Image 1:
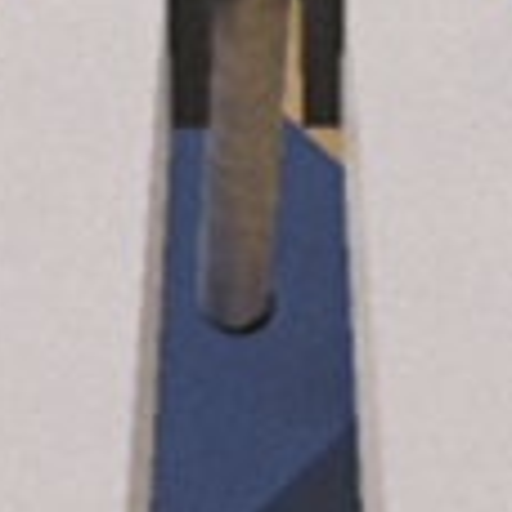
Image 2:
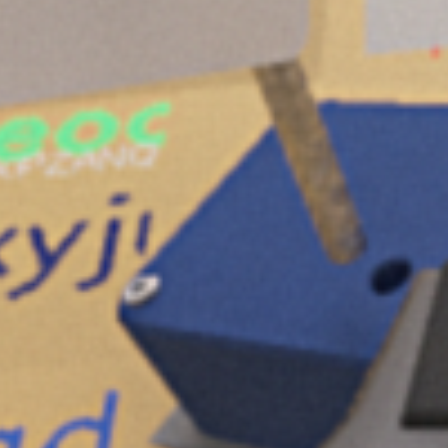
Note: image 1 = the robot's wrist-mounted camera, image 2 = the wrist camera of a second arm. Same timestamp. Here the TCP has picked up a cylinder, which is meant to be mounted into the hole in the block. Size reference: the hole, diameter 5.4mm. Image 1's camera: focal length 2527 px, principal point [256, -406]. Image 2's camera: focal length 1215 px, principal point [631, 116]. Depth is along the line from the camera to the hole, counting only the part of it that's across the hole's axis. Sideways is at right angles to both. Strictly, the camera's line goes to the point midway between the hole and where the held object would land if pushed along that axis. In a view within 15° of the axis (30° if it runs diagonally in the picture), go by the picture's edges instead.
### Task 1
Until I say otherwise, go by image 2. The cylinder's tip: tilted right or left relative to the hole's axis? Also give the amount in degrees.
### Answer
Left, 5.7°
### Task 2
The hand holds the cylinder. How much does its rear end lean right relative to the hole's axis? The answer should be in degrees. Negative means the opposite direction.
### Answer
5.7
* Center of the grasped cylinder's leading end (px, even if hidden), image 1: [232, 299]
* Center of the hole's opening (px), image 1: [240, 299]
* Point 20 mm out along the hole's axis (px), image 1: [239, 163]
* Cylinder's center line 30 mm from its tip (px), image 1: [249, 39]
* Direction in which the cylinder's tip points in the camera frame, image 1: [-0.04, 0.75, 0.66]
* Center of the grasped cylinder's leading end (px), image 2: [348, 251]
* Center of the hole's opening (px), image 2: [389, 276]
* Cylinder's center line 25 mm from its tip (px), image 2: [284, 86]
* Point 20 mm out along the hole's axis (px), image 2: [324, 155]
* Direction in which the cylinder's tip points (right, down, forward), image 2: [0.15, 0.80, 0.59]
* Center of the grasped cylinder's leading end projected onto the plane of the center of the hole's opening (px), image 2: [366, 284]
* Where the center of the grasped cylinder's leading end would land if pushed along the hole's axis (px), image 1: [233, 335]
